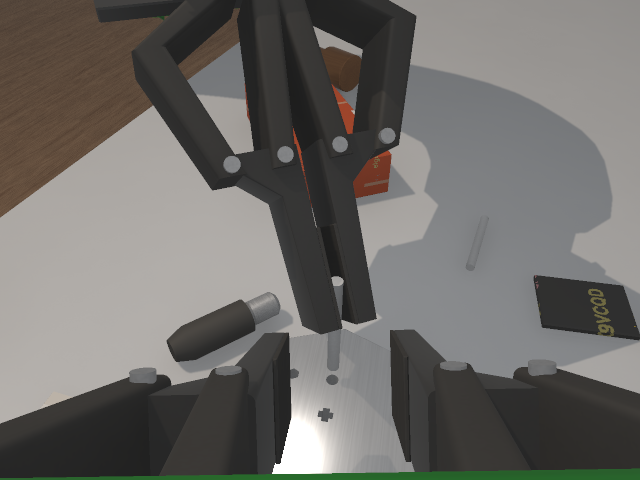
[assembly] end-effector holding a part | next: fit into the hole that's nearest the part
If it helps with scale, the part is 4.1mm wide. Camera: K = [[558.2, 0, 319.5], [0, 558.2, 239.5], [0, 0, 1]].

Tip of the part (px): (333, 366)
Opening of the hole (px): (332, 379)
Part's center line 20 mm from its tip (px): (334, 327)
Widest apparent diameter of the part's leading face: 12 px
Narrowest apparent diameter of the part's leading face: 10 px
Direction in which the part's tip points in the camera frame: [-0.01, 0.76, 0.65]
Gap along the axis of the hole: 7.7 mm
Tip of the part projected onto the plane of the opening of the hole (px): (332, 379)
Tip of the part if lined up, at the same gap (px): (332, 366)
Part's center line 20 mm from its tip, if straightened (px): (334, 327)
